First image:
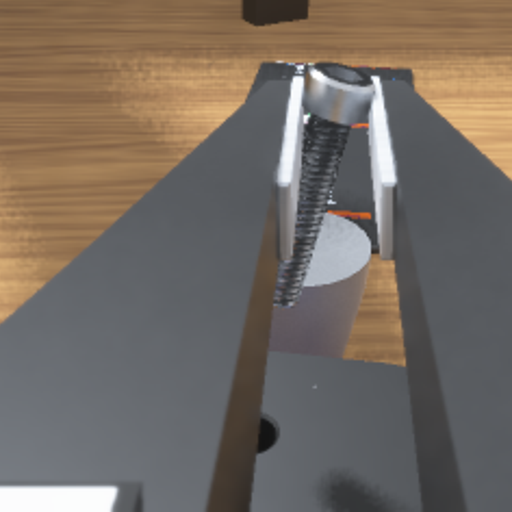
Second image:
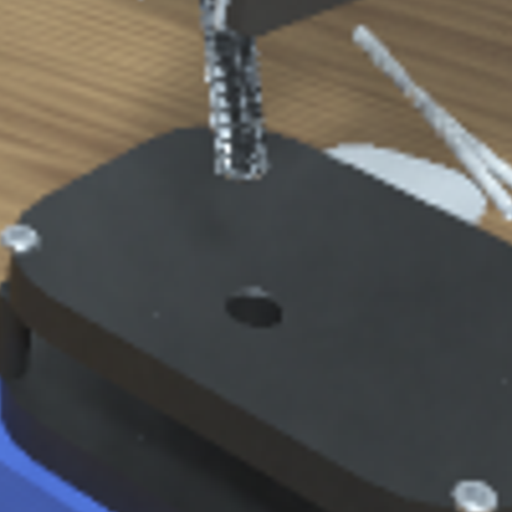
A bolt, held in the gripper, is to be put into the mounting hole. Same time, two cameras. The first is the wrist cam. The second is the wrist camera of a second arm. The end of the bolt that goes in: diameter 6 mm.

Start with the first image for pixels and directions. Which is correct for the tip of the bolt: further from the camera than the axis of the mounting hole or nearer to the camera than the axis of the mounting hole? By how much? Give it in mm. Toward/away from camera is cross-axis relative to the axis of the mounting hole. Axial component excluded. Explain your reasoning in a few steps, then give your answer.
The first image: lower end at [277, 296], mounting hole at [251, 432]
The second image: lower end at [243, 170], mounting hole at [255, 308]
Let g be the gap along the axis, d the offset away from the first image's camera, and s the offset to the right in the first image
s ≈ 3.4 mm
In the first image it looks 16.5 mm out along the axis: 0.73 g + 0.68 d - 0.01 s = 16.5
In the second image it looks 15.7 mm out along the axis: 0.82 g - 0.54 d + 0.2 s = 15.7
Solving: g = 20.1 mm, d = 2.7 mm
Final answer: further, 2.7 mm
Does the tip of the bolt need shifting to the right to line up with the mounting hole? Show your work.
Lower end at [277, 296], mounting hole at [251, 432]
Gap along the axis ≈ 20.1 mm
Pushed straight in, it lands at [275, 417]
Its miss has a component of 23.8 px to the right
Scale that way ≈ 7.02 px/mm
Offset = 23.8 / 7.02 = 3.4 mm
Final answer: no
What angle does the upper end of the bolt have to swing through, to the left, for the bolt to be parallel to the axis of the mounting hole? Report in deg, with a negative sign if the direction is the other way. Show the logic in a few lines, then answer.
Lower end at [277, 296]
30 mm back along its center line: [336, 97]
If it were straight, that would be at [281, 93]
The difference has a component of 55.4 px to the right
At about 7.66 px/mm, that's 55.4 / 7.66 = 7.2 mm
Its upper end leans asin(7.2 / 30) = 14° that way, so its lower end points to the left
Final answer: 14
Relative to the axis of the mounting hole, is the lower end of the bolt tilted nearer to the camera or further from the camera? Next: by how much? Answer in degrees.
nearer, 1 deg
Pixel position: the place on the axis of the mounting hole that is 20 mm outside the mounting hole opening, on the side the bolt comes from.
[253, 309]
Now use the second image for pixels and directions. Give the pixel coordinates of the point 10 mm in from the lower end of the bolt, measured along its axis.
[235, 92]
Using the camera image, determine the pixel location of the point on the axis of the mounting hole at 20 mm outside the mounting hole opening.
[279, 171]
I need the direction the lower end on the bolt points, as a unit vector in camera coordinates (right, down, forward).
[0.14, 0.86, 0.50]
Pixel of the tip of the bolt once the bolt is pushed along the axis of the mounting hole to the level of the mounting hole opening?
[221, 308]
